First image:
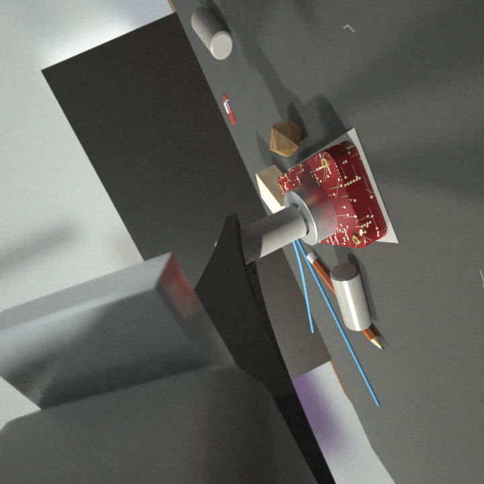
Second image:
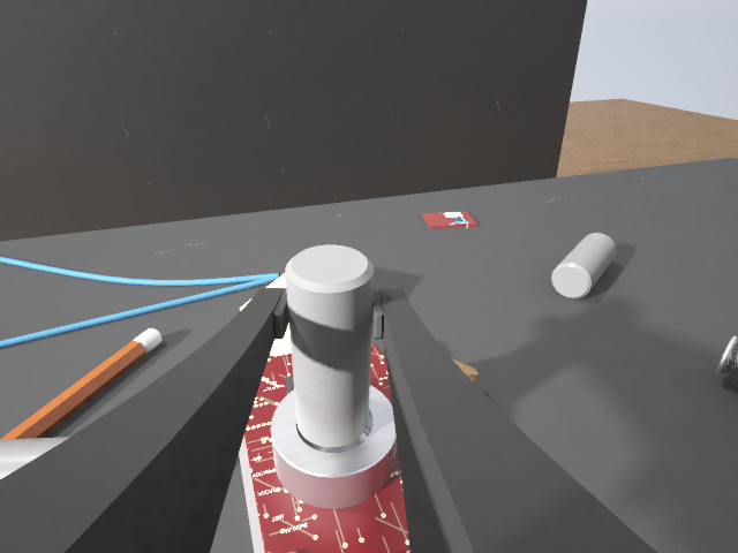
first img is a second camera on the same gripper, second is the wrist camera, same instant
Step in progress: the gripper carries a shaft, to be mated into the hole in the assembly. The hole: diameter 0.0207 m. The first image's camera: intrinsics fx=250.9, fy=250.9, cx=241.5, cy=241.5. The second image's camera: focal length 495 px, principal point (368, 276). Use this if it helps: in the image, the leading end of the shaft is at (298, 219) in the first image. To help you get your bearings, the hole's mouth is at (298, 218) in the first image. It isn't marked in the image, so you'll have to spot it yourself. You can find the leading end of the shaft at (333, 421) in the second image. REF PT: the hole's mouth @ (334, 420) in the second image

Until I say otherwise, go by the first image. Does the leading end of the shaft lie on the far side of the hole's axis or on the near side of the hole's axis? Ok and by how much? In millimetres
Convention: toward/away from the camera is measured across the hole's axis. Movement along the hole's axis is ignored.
0 mm

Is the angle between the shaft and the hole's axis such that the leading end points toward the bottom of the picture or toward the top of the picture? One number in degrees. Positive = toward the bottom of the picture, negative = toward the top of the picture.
0.2

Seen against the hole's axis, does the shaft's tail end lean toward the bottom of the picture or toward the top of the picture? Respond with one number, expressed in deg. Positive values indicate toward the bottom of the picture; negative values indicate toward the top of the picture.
-0.2
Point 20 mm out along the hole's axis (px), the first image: (268, 233)
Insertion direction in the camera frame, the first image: [0.89, -0.44, 0.13]
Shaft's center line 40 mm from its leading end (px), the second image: (330, 298)
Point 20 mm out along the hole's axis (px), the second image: (333, 365)
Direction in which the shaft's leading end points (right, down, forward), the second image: [-0.02, 0.85, 0.53]
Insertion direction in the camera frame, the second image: [-0.02, 0.84, 0.54]
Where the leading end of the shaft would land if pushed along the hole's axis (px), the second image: (333, 421)
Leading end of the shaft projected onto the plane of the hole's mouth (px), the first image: (299, 219)
